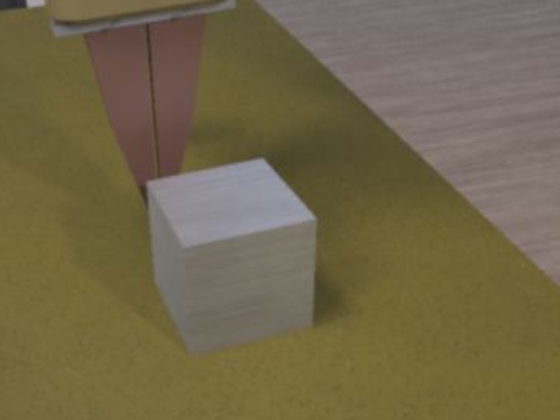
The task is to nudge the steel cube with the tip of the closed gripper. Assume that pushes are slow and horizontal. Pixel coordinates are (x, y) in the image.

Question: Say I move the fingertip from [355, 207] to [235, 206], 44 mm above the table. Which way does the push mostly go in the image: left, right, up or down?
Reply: left

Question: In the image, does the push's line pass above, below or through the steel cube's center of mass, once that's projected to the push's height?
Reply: Above it

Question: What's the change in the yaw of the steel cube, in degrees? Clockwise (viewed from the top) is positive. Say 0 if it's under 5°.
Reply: -29
